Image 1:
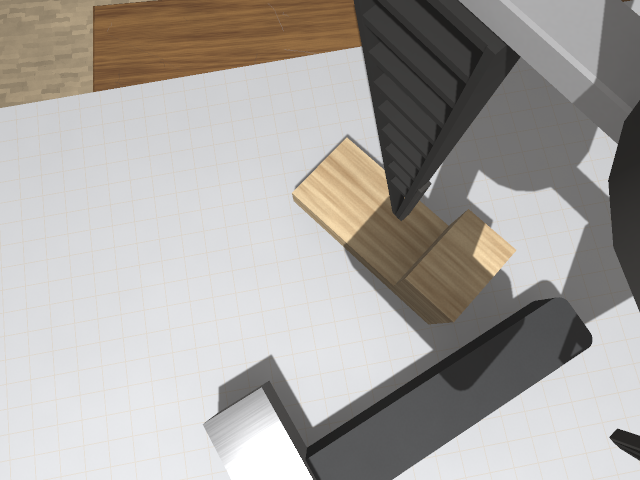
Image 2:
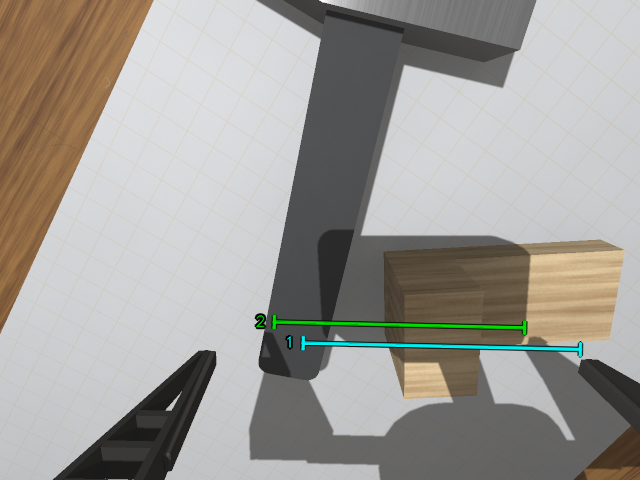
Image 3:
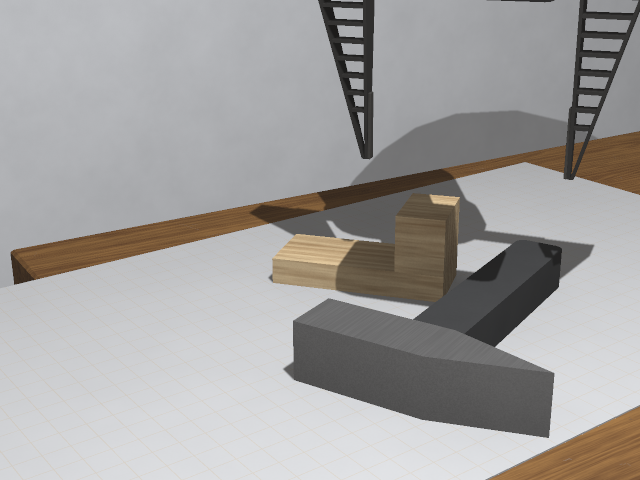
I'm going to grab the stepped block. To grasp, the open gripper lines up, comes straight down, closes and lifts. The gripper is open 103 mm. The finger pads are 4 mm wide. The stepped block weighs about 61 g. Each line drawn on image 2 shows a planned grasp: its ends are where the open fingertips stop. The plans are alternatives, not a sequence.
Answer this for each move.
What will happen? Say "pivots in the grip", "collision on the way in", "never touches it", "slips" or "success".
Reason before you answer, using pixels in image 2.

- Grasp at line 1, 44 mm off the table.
Open fingertips: [303, 343] and [580, 349]
Way in: clear.
The fingers overlap it by 4 mm from their tips.
Width at the pads: 27 mm
Once gripped, the pads press on it about 5° from head-on.
Weight: about 61 g
Center of mass: [473, 305], 22 mm horizontally from the middle of where it's gripped
The pads can hold that.
Answer: success

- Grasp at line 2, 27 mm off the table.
Open fingertips: [274, 321] and [524, 327]
Way in: clear.
The fingers overlap it by 20 mm from their tips.
Width at the pads: 26 mm
Once gripped, the pads press on it head-on.
Weight: about 61 g
Center of mass: [473, 305], 22 mm horizontally from the middle of where it's gripped
The pads can hold that.
Answer: success
